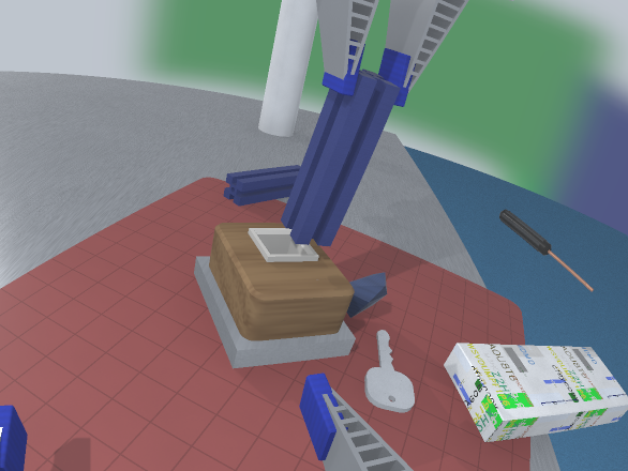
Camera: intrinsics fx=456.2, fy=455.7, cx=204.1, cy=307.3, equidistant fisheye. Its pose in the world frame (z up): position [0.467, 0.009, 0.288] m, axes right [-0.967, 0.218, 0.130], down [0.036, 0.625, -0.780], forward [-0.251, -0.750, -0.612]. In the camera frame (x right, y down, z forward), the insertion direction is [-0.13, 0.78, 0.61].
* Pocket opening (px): (283, 241)
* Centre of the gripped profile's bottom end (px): (305, 233)
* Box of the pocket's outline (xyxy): [258, 231, 309, 252]
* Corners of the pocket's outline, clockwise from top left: (258, 231), (293, 231), (309, 252), (272, 252)
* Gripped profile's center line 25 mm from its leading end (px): (323, 190)
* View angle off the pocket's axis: 62°
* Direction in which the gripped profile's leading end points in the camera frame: [-0.22, 0.71, 0.66]
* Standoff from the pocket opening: 9.6 mm
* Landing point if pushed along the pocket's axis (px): (300, 249)
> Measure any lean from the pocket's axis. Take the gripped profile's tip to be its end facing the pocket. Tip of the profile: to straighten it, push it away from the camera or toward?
Toward
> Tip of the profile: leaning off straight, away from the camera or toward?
Away
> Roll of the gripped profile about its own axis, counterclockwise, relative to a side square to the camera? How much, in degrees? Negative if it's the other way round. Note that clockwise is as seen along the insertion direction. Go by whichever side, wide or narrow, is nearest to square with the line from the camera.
36
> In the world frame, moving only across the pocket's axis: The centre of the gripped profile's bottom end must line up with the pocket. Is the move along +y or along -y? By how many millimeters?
7.6 mm -y
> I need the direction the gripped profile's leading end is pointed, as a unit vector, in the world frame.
[0.08, -0.10, -0.99]
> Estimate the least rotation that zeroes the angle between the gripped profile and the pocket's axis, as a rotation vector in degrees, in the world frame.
[6, 4, 0]
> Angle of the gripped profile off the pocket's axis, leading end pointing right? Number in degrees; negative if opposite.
-7
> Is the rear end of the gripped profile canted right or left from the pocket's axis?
Right
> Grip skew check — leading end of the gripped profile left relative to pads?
Yes
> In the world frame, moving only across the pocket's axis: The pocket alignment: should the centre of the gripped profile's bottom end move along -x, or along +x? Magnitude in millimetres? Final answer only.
6.7 mm +x
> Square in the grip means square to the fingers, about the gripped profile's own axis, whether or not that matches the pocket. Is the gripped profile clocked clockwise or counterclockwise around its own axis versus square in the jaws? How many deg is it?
0°
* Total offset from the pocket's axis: 10.1 mm
